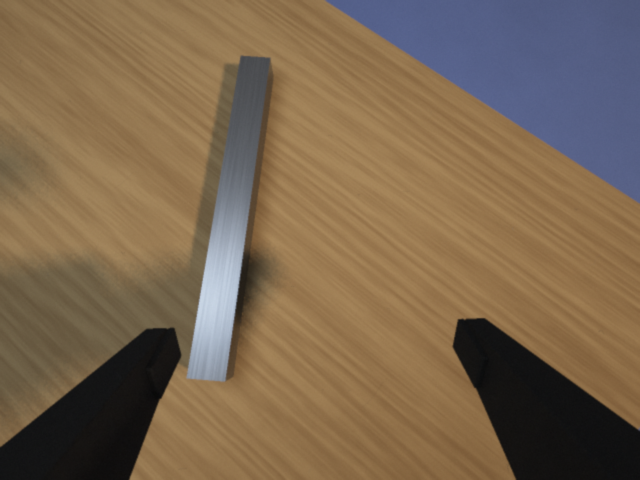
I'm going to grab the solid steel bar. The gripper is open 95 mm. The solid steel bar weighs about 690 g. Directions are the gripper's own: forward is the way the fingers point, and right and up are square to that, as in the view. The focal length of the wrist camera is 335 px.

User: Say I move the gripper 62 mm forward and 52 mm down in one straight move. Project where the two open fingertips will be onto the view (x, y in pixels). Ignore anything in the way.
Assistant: (234, 336) and (399, 330)

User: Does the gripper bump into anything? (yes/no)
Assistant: yes

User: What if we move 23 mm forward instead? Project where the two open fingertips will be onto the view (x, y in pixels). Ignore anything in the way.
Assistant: (199, 300) and (432, 293)

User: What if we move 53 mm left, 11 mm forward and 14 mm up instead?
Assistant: (29, 292) and (299, 284)

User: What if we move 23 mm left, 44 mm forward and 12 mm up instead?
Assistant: (155, 253) and (368, 247)

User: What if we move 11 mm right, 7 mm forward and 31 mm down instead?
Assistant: (228, 387) and (462, 379)

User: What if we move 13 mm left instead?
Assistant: (139, 342) and (416, 333)

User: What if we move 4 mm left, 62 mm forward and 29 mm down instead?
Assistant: (221, 304) and (395, 298)

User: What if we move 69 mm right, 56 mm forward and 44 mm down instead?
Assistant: (355, 328) and (525, 322)
